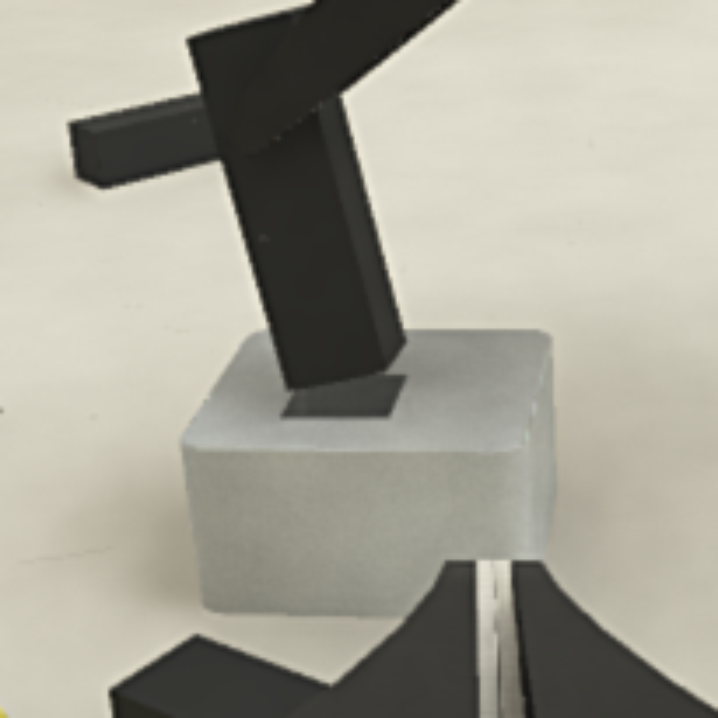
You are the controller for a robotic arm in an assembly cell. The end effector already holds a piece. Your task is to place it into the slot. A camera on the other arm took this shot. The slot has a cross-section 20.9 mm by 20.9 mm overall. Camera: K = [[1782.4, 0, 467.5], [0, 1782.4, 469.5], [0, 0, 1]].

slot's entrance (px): (345, 395)
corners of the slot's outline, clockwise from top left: (303, 373), (407, 374), (389, 418), (279, 417)
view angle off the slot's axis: 66.6 deg
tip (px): (348, 367)

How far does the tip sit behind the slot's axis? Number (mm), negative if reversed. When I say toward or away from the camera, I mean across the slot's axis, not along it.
0
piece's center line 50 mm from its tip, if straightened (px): (325, 109)

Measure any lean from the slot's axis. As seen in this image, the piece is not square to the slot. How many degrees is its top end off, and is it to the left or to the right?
10.1 degrees, to the left

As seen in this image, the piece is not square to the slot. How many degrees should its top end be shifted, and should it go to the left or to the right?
10.1 degrees, to the right
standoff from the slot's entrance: 6 mm
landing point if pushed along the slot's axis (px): (351, 395)

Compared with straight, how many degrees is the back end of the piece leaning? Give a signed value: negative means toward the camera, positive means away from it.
+9.9°

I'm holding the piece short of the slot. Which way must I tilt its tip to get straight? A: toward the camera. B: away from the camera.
B

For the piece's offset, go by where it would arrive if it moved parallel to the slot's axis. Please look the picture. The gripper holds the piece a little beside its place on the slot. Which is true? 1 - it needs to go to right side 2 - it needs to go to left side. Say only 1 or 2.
2

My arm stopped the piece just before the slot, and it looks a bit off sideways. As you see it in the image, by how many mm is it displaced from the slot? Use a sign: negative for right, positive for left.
-1 mm
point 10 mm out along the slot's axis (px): (340, 347)
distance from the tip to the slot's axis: 1 mm
